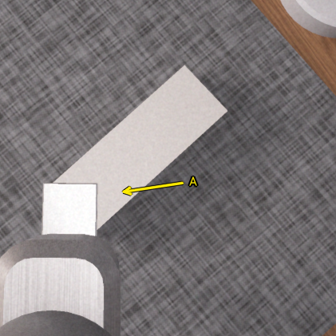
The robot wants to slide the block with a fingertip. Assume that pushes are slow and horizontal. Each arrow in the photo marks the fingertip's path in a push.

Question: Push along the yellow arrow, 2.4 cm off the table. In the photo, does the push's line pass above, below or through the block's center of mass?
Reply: Below it

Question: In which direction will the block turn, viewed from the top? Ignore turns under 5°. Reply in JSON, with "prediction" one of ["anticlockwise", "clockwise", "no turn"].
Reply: {"prediction": "clockwise"}
